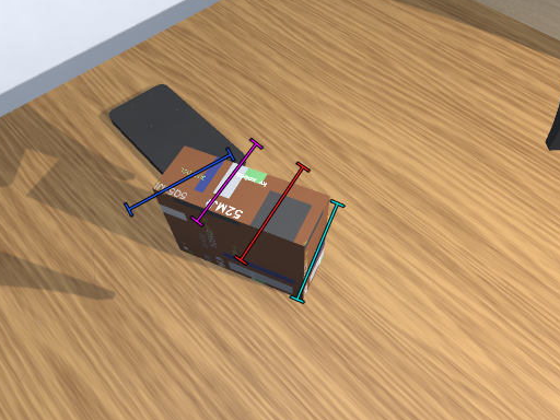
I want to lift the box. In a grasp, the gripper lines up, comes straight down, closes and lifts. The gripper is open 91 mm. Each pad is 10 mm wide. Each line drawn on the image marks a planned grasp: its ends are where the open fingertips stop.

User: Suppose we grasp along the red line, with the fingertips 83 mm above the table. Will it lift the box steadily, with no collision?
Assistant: Yes
